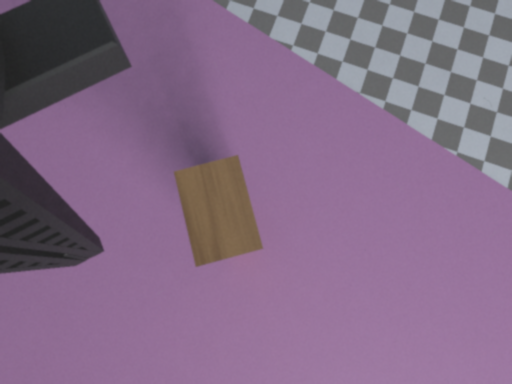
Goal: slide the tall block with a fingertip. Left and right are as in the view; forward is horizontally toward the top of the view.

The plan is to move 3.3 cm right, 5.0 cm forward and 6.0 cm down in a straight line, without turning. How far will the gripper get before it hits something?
All the way
